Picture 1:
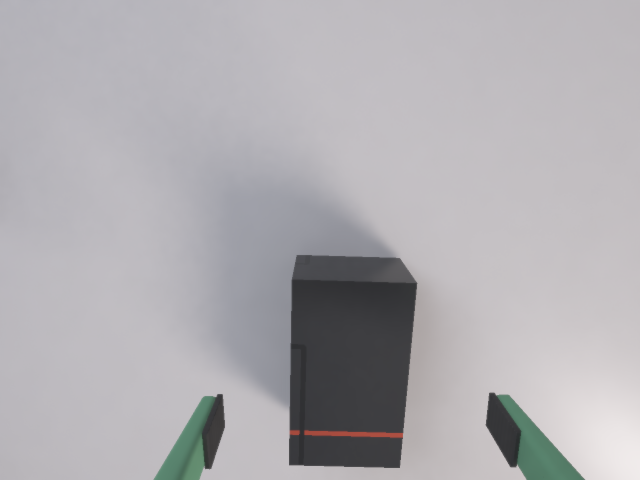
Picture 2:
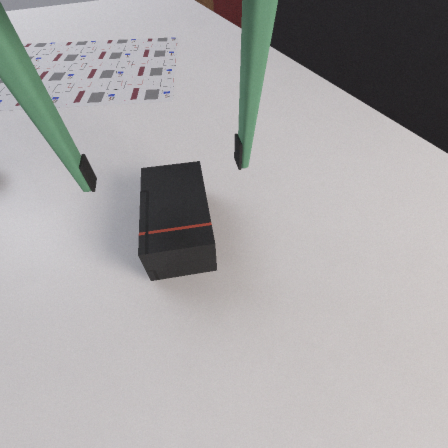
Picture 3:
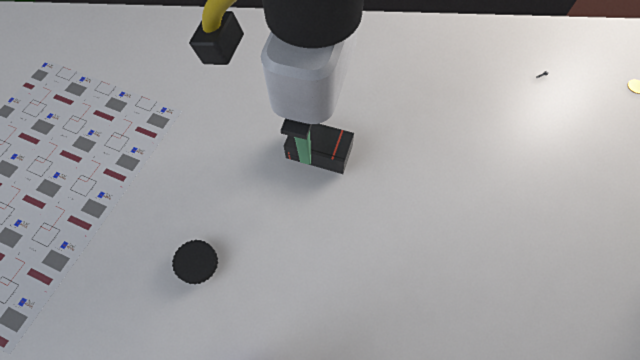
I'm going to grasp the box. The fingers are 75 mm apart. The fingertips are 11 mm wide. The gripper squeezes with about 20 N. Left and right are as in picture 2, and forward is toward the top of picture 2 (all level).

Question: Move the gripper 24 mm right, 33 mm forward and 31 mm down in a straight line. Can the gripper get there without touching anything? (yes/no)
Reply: no
